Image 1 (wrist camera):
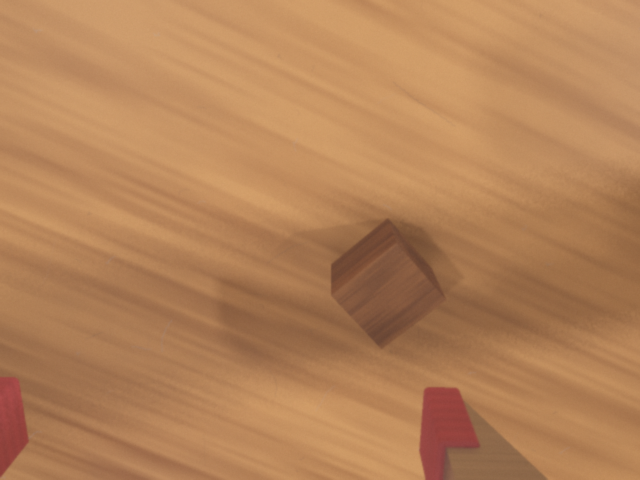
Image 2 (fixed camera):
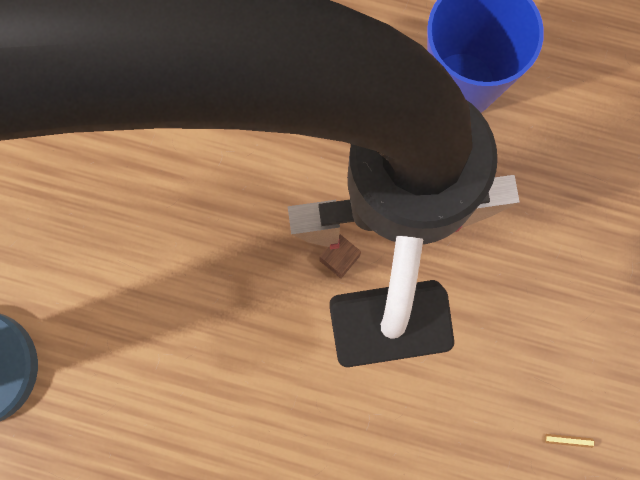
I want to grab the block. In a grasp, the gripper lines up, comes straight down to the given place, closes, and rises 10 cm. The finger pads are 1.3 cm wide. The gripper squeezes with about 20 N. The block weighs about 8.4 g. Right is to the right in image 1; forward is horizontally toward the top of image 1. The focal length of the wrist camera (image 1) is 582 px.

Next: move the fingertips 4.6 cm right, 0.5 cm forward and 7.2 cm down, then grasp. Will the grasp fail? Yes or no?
No
